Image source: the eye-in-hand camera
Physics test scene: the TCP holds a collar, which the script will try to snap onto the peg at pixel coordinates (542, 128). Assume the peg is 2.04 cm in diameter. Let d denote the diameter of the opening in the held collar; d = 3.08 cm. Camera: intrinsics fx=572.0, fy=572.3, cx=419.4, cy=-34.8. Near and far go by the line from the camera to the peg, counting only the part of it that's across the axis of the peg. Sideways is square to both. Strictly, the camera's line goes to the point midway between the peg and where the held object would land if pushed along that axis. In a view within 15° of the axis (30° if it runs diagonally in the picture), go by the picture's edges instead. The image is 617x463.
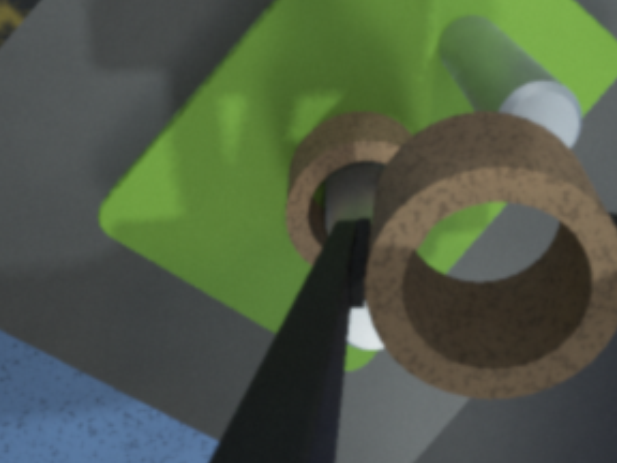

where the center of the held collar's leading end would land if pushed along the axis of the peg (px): (466, 179)

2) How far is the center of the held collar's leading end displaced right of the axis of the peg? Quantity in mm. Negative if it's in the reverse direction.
-19.8

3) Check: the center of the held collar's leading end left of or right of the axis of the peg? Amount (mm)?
left, 19.8 mm
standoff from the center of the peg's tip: 11.9 mm
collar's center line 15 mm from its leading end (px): (493, 267)
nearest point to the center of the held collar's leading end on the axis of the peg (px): (565, 155)

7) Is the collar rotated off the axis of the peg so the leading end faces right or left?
right

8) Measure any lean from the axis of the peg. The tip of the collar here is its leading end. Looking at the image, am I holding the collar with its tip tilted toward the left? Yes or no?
No
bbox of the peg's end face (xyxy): [505, 91, 577, 164]
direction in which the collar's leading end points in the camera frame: [-0.02, -0.19, 0.98]
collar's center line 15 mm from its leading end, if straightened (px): (508, 264)
